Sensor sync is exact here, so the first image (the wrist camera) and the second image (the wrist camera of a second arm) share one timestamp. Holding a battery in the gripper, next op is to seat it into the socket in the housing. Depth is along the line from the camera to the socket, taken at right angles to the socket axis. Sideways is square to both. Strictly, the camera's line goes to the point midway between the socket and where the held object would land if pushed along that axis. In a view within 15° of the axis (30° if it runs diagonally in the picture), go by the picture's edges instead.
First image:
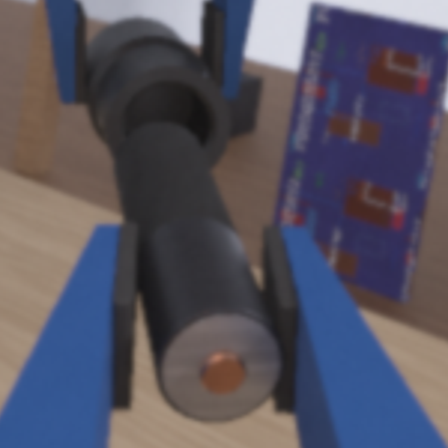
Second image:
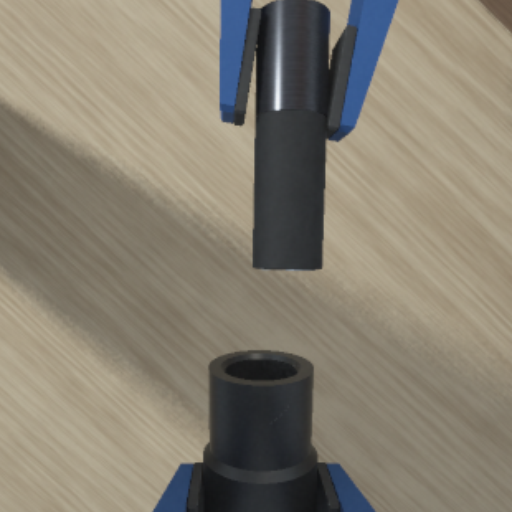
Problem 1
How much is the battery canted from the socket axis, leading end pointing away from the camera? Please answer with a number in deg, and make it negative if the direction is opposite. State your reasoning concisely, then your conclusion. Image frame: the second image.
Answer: If it were straight, the battery would be seen about 81° from end-on
It's seen about 88° from end-on
Its back end leans 88 - 81 = 7° away from the camera, so its leading end points towards the camera
Final answer: -7
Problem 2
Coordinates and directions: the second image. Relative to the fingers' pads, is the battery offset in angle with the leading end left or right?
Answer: right
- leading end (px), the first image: (158, 163)
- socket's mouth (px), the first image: (168, 128)
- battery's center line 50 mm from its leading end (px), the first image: (221, 368)
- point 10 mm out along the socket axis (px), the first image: (178, 144)
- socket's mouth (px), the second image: (261, 366)
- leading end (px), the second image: (287, 269)
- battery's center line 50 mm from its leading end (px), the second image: (293, 13)
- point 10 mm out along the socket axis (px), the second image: (261, 321)
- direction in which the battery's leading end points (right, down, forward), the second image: [-0.02, 0.99, 0.11]
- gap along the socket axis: 21.2 mm
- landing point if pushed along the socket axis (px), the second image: (285, 367)
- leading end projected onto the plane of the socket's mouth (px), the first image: (140, 126)
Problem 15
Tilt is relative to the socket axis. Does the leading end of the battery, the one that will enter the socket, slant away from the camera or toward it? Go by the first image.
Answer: toward
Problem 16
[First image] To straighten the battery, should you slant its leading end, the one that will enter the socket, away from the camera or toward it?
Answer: away
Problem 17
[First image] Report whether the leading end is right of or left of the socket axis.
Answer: left
